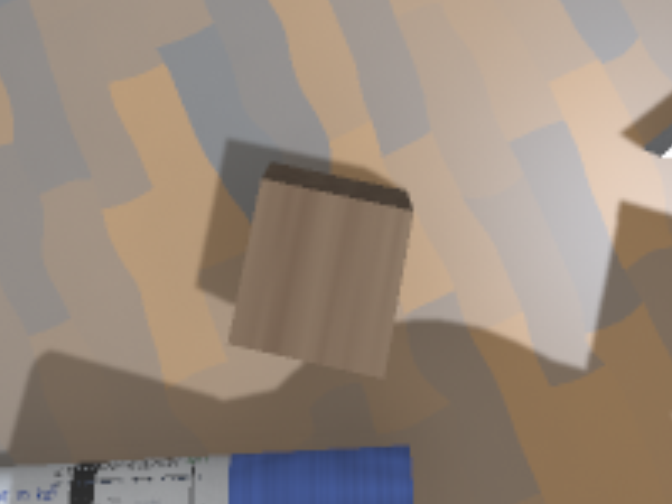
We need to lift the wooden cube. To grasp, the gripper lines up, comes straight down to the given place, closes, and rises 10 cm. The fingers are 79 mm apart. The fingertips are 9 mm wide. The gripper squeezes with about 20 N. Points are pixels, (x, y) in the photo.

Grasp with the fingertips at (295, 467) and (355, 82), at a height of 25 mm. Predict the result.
It's held firmly, and lifts cleanly.
